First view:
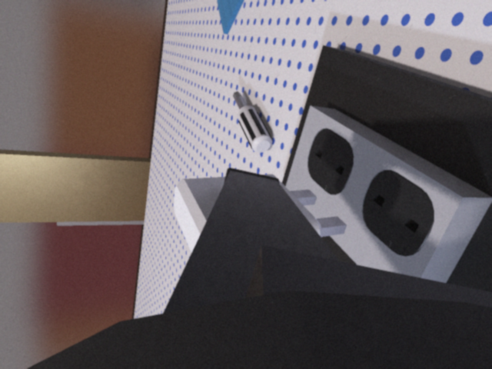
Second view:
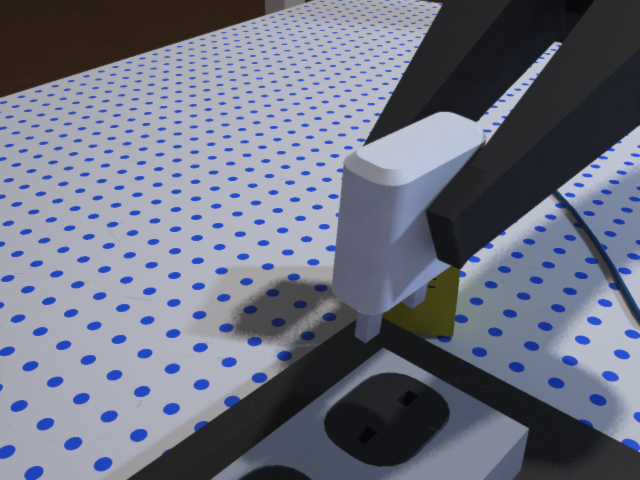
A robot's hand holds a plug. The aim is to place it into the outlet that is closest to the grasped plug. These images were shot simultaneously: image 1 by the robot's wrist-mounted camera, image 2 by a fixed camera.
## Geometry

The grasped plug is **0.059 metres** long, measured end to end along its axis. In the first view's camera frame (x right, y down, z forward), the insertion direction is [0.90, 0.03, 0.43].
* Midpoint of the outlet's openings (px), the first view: [394, 211]
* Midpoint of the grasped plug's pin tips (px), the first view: [326, 210]
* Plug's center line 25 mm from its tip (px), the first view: [272, 215]
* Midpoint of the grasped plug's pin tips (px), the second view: [390, 318]
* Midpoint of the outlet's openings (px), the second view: [387, 415]
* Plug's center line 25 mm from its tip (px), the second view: [402, 249]
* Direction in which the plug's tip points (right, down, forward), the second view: [-0.07, 0.82, 0.56]
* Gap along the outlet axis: 38.7 mm
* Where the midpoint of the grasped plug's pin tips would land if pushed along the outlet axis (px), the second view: [385, 414]
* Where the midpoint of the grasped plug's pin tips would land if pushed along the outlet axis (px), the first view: [395, 210]
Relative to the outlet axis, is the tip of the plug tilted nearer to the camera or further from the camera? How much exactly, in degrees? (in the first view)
Nearer, 2.9 degrees
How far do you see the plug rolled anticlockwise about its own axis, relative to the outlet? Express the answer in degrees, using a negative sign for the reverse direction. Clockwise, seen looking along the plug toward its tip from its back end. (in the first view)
-0.1
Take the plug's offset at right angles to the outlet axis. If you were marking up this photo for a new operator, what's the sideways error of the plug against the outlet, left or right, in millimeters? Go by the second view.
Left, 0.6 mm
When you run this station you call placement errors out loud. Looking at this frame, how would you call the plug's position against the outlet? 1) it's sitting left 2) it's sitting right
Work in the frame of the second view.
1
